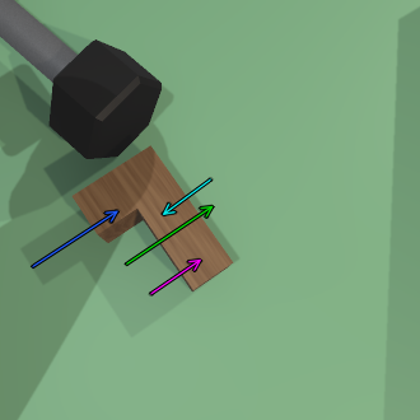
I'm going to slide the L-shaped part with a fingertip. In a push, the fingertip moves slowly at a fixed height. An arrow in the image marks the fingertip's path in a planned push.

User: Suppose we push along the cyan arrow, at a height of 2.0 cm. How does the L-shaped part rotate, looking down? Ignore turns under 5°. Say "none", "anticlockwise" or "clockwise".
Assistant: none
